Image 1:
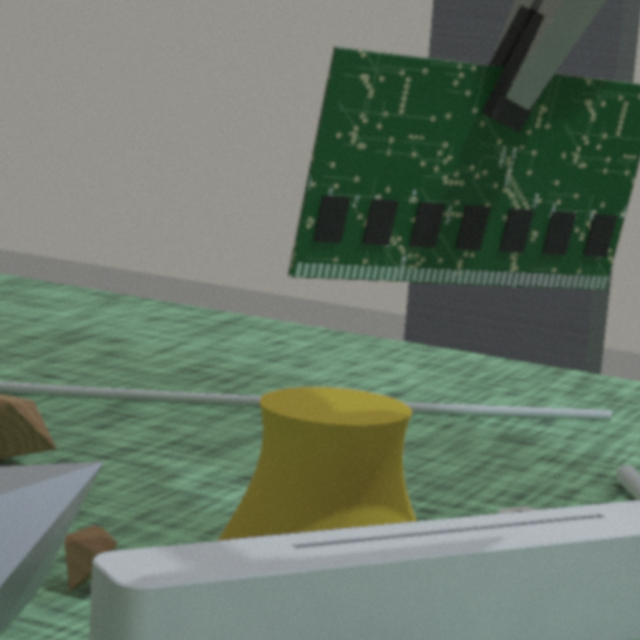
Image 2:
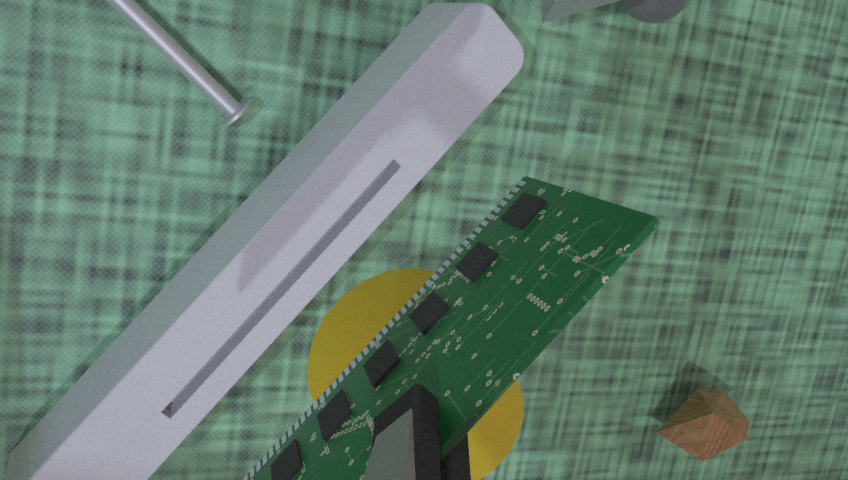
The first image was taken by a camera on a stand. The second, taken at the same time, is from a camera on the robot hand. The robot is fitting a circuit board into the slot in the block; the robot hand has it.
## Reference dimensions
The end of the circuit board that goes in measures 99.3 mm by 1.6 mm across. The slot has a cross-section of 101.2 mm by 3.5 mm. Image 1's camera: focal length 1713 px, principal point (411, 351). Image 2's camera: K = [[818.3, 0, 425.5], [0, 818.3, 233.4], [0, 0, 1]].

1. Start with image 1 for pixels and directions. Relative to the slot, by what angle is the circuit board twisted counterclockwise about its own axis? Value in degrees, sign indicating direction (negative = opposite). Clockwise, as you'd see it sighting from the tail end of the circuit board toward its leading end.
0

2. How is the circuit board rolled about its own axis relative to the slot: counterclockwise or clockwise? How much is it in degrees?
0°

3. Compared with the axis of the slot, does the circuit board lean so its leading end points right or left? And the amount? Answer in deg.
8° left

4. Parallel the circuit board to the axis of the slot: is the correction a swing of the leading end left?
No

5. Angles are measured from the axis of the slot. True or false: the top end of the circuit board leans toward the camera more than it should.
True

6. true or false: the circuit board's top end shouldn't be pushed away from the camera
false

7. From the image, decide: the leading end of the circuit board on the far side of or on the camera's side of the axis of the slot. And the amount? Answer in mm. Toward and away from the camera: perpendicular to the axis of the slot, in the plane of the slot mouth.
8.7 mm to the camera's side

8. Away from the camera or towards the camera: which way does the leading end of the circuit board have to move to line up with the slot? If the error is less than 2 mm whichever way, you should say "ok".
Away
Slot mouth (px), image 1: (456, 529)
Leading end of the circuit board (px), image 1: (455, 283)
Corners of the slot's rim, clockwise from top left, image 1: (293, 543), (596, 513), (604, 517), (299, 548)
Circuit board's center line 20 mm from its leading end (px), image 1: (472, 211)
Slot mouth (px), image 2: (283, 287)
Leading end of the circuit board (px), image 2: (374, 342)
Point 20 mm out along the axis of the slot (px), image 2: (299, 309)
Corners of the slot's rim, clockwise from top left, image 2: (391, 161), (399, 168), (172, 416), (163, 410)
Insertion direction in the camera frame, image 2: [-0.38, -0.25, 0.89]
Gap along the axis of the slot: 70.2 mm
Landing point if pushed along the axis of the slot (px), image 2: (298, 254)
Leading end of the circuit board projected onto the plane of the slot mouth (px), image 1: (432, 537)
